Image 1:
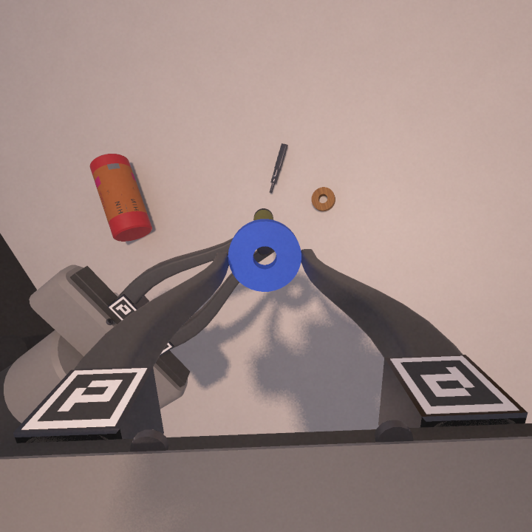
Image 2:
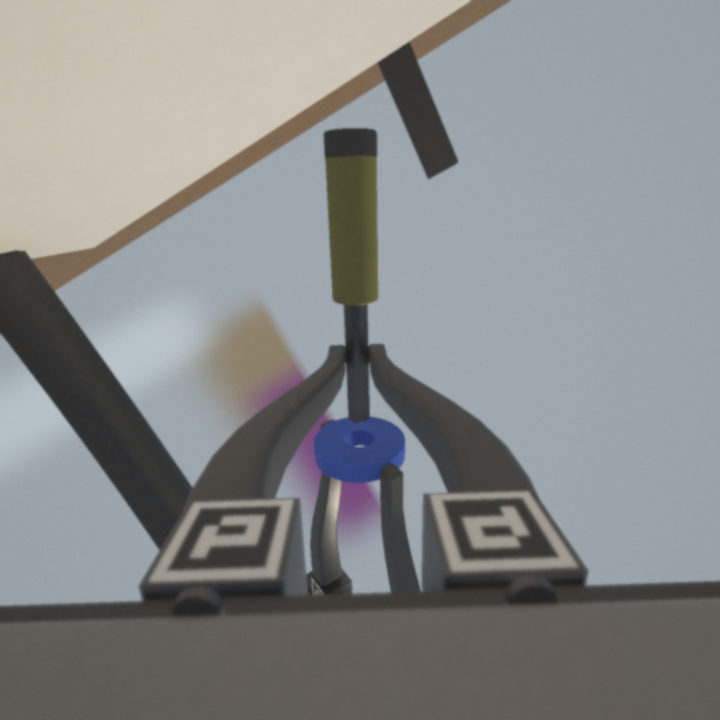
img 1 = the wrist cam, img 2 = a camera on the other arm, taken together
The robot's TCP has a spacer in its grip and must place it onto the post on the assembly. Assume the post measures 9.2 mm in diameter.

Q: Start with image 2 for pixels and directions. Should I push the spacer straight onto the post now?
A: Yes. It's lined up and straight, so slide it straight on.
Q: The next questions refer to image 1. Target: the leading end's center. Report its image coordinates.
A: (264, 253)
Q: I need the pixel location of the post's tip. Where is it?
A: (264, 249)
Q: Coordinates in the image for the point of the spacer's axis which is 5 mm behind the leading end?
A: (264, 256)
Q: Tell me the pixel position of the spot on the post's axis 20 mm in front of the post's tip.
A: (265, 259)
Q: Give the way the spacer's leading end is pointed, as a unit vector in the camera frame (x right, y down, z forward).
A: [-0.01, -0.30, 0.95]
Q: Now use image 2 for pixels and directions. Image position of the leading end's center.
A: (359, 438)
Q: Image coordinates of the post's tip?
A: (359, 418)
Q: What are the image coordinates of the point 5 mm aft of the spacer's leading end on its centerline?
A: (359, 448)
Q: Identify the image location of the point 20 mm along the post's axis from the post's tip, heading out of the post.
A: (360, 459)
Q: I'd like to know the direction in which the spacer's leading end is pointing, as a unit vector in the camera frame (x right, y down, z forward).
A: [-0.03, -0.93, -0.37]
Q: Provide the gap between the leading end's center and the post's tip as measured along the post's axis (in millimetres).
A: 9.3
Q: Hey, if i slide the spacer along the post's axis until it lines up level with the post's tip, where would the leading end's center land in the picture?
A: (358, 419)
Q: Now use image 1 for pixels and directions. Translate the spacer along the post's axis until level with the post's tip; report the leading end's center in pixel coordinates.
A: (264, 249)
